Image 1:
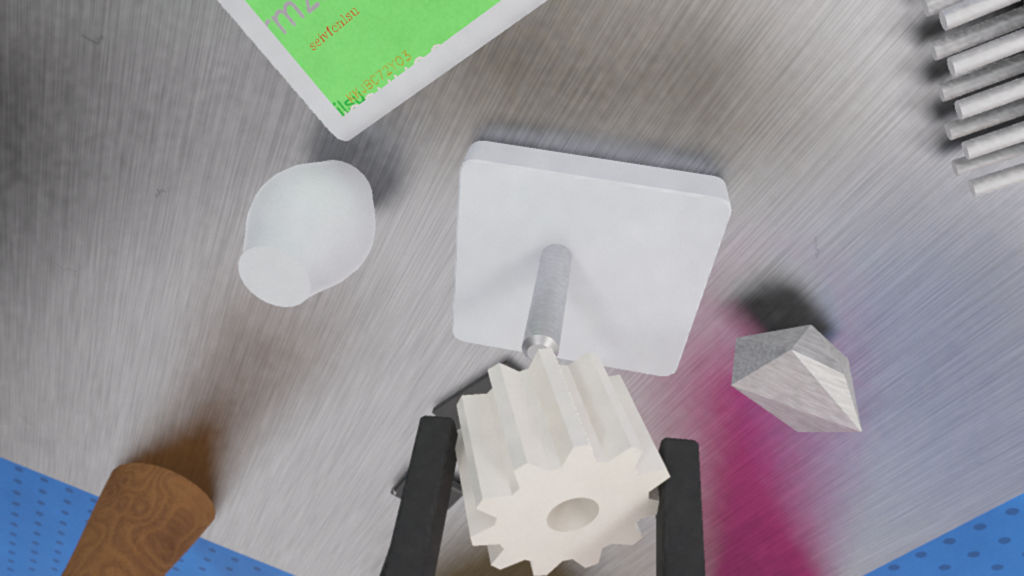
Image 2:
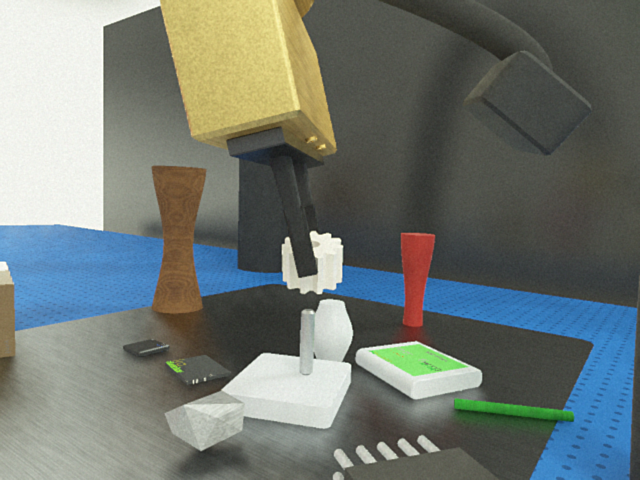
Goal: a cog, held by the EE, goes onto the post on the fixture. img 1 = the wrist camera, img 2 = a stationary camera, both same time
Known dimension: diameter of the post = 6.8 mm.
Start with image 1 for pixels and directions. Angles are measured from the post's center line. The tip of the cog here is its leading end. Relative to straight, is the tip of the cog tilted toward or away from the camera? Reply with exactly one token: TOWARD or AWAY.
AWAY
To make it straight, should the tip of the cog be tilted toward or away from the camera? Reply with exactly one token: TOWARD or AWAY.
TOWARD
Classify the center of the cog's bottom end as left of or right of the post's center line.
right
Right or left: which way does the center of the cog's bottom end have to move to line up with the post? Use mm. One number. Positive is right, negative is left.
-1.9
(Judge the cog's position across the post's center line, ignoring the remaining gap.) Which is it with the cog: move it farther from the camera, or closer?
Move it farther from the camera, 1.8 mm.
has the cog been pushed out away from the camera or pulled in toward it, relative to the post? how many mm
pulled in toward the camera, 1.8 mm
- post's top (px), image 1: (539, 353)
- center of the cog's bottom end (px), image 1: (540, 415)
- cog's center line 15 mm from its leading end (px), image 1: (566, 494)
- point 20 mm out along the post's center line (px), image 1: (523, 441)
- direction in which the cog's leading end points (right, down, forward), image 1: [-0.20, -0.58, 0.79]
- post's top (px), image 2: (308, 309)
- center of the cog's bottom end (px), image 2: (312, 278)
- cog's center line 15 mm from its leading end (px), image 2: (312, 250)
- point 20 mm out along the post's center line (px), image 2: (310, 269)
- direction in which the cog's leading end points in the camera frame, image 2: [-0.01, 0.90, 0.43]
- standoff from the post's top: 15.9 mm
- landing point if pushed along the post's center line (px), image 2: (311, 311)
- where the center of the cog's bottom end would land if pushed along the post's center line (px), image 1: (551, 348)
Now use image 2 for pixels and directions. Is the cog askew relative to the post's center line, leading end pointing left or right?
right
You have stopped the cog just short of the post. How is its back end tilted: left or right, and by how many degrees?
Left, 2°
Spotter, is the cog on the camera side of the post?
Yes
